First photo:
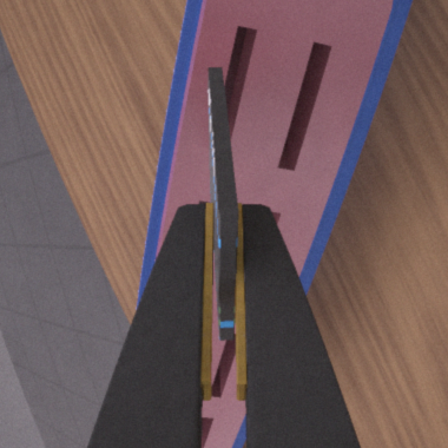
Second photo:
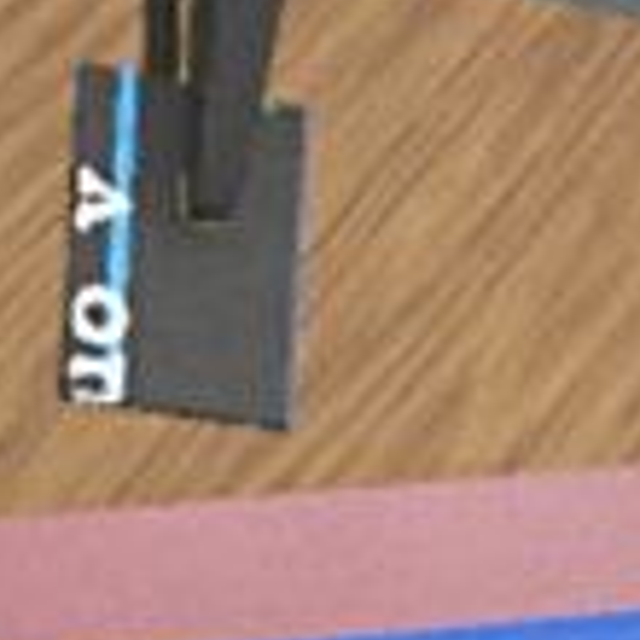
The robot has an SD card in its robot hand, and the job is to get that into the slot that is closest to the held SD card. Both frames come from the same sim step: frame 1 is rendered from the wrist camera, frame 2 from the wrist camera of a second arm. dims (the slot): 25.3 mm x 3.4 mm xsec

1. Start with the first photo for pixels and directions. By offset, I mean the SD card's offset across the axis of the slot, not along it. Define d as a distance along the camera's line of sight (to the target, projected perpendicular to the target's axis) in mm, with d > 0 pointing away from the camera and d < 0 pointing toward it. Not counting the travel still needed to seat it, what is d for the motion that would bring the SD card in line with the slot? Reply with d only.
-2
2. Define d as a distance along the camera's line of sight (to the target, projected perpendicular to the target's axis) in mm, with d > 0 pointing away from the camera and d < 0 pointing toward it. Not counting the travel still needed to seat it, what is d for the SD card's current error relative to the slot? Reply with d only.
2
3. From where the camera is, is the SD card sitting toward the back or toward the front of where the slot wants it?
back
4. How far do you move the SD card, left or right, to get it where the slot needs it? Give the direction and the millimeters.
3 mm right
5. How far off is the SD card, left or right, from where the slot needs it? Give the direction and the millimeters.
3 mm left
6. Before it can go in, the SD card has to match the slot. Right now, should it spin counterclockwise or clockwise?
clockwise
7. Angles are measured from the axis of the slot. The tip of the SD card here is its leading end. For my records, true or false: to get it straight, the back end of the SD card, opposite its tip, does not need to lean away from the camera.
True
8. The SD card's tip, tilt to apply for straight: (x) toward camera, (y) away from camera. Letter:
y
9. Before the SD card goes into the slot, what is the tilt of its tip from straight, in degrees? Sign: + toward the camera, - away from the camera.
+10°
